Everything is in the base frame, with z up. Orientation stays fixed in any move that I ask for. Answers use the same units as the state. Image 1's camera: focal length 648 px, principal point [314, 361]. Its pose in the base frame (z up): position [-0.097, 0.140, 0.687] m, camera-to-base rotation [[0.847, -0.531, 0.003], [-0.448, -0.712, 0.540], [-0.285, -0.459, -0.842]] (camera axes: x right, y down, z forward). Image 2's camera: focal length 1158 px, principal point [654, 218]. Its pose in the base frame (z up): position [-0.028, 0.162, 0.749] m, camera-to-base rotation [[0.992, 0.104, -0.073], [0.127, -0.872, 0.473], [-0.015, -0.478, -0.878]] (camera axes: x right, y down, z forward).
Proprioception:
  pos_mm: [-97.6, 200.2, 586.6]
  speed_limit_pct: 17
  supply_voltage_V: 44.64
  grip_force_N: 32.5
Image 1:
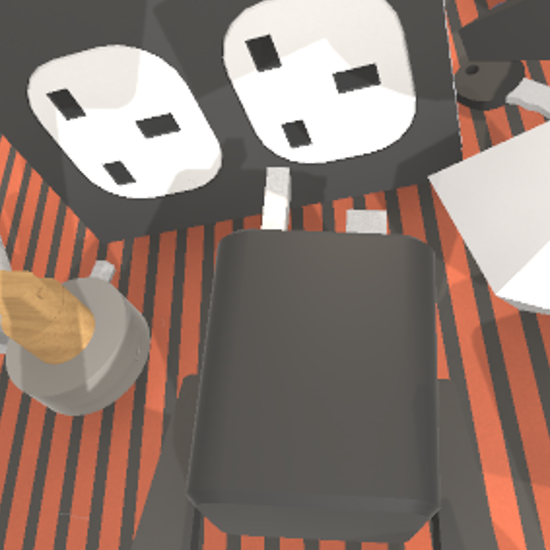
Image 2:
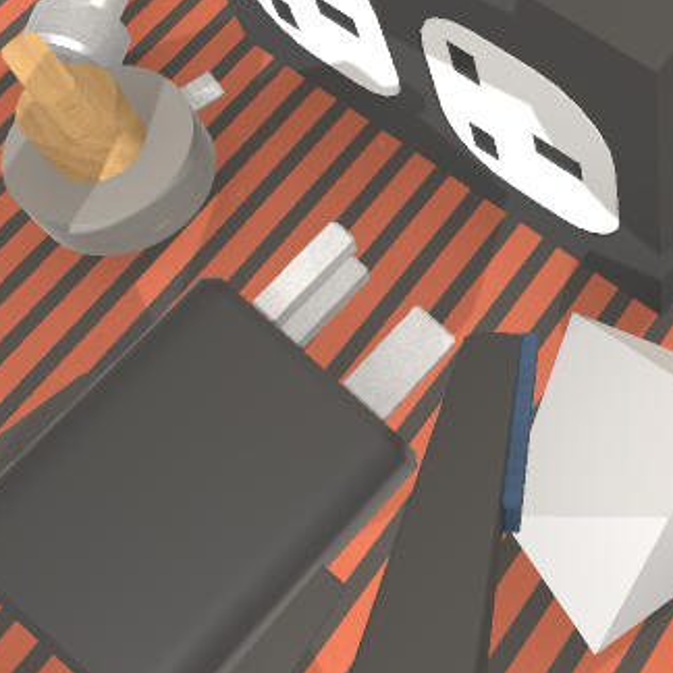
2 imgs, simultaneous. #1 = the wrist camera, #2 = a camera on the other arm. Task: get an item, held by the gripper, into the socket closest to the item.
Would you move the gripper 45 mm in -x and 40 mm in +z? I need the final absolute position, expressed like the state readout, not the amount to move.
[-142.6, 200.2, 626.6]
